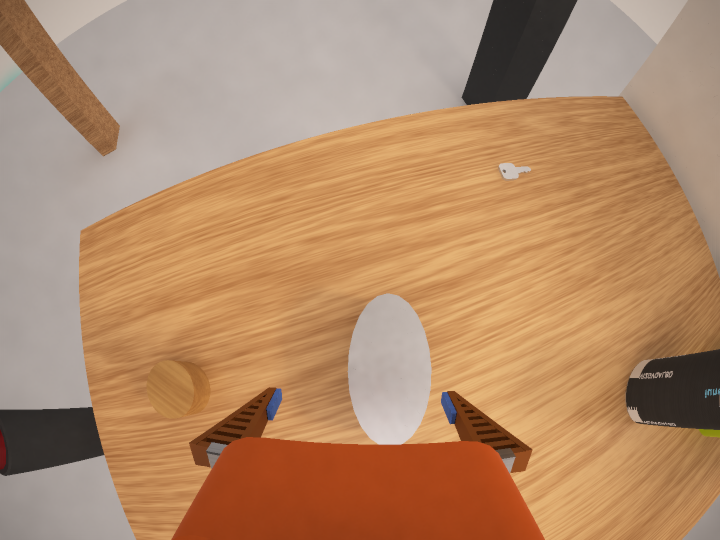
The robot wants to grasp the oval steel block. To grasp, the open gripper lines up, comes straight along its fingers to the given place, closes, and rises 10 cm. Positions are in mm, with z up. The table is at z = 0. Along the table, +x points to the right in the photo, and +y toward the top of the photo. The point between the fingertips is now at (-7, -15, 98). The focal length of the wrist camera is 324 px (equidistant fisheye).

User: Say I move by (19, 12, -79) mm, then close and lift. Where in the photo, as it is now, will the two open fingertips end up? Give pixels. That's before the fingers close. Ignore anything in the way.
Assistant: (335, 368) and (440, 368)

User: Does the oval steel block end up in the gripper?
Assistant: Yes
